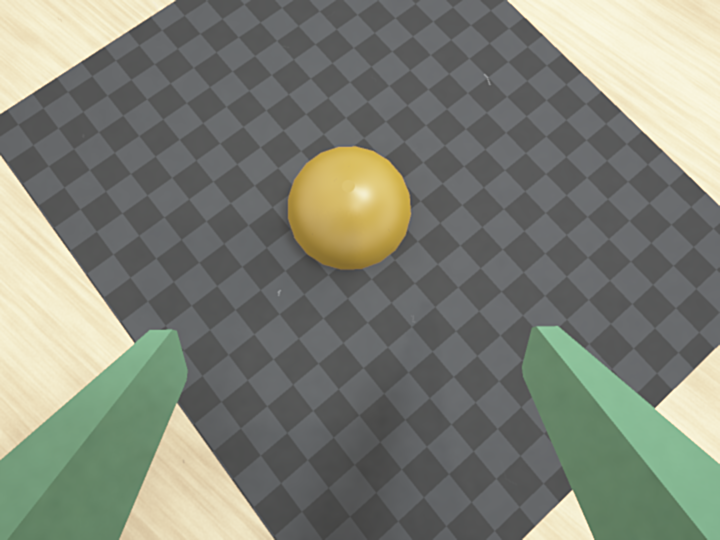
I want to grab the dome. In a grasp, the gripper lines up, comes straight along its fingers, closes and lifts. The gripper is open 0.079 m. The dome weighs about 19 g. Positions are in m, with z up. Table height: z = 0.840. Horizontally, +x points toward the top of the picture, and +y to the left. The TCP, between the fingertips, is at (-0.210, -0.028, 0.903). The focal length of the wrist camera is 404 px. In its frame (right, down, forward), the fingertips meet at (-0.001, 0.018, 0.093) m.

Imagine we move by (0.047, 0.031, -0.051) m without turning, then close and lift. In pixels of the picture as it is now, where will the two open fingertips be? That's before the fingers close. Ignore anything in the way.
(167, 220) and (379, 219)

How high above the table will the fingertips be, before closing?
0.012 m

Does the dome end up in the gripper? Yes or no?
No

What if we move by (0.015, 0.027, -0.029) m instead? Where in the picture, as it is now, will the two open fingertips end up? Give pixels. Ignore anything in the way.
(136, 301) and (396, 299)

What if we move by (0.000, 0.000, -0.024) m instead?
(216, 350) and (492, 347)

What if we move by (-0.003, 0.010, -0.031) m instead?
(189, 362) and (451, 359)

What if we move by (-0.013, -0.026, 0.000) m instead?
(293, 411) and (645, 407)

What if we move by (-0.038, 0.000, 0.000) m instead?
(167, 533) and (540, 527)

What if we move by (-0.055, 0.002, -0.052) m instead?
(228, 519) and (468, 516)

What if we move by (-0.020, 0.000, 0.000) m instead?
(174, 446) and (534, 441)
